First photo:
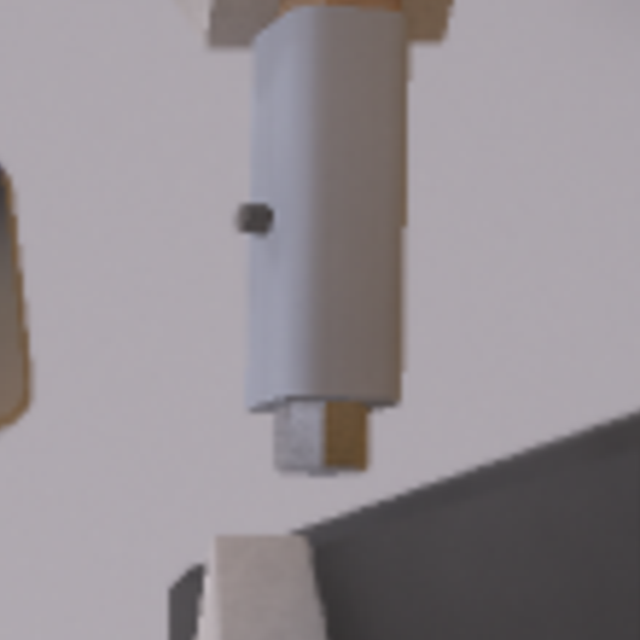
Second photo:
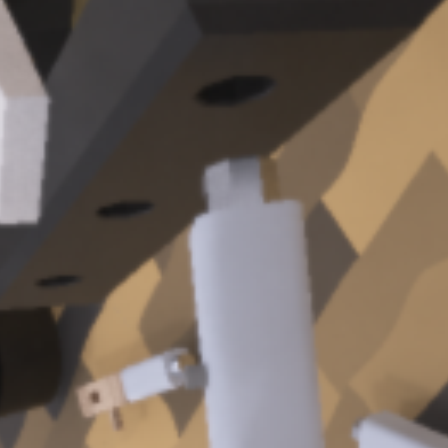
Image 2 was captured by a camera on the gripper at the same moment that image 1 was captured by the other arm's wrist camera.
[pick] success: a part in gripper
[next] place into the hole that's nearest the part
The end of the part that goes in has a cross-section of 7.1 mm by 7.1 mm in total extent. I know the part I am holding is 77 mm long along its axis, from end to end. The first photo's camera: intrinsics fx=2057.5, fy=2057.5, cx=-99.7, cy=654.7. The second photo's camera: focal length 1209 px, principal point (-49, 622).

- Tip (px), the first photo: (321, 471)
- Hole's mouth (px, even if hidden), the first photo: (314, 558)
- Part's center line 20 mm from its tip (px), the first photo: (325, 229)
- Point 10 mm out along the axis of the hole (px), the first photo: (314, 438)
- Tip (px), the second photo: (238, 167)
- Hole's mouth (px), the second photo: (235, 91)
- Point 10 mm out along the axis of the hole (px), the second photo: (242, 192)
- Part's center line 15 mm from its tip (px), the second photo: (252, 316)
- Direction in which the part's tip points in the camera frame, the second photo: [-0.11, -0.99, -0.06]
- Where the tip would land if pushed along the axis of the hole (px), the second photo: (233, 96)
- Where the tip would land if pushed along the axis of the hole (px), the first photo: (321, 557)
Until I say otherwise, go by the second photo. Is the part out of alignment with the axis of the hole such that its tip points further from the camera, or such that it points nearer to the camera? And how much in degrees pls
0°
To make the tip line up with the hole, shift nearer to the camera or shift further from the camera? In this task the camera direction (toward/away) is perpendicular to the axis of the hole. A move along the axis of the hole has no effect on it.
Nearer
